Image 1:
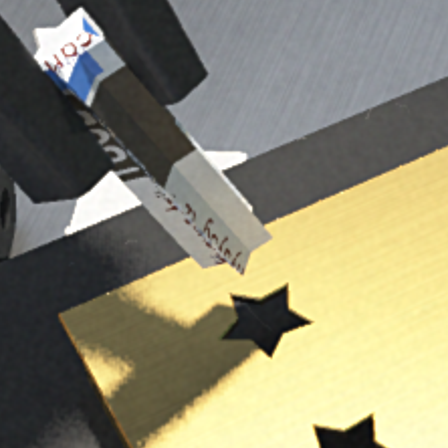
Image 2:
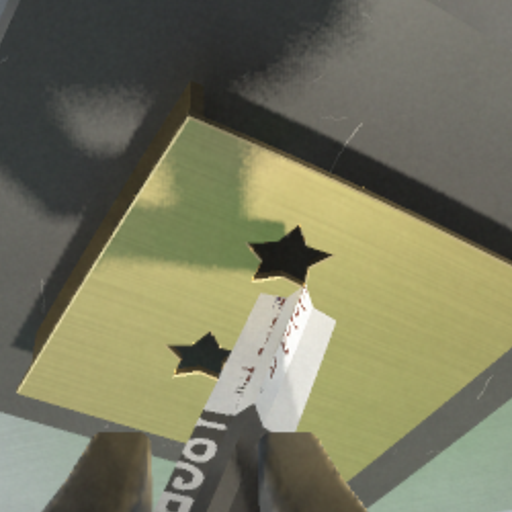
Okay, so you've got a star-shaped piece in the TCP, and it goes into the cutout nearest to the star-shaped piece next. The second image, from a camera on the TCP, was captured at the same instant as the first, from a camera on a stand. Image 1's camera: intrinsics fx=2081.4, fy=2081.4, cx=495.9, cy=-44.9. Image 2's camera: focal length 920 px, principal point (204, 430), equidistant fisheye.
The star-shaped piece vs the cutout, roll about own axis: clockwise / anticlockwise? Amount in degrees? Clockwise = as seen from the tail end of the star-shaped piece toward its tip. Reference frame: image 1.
Anticlockwise, 1°
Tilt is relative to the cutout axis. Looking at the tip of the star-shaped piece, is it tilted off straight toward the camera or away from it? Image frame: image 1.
Away
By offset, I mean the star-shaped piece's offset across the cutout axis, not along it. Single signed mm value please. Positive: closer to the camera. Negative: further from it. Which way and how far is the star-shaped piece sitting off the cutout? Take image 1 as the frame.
-3.3
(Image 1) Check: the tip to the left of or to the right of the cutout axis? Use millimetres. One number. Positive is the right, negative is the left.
-3.0
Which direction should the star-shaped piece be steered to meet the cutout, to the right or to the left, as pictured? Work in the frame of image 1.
It should be steered to the right.
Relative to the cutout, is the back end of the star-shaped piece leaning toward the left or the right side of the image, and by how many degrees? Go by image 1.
Toward the left side, 20 degrees
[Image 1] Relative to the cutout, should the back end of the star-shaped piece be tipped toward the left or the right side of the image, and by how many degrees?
Toward the right side, 20 degrees
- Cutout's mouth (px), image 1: (264, 319)
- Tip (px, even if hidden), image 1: (237, 245)
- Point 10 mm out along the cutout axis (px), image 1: (259, 286)
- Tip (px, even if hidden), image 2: (296, 313)
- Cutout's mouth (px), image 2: (287, 259)
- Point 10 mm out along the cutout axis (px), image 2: (290, 295)
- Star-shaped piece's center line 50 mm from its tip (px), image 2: (213, 505)
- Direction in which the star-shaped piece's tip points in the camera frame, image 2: [0.32, -0.67, 0.67]
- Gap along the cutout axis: 19.0 mm
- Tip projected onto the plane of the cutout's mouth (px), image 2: (290, 244)
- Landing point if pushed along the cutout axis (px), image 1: (247, 308)
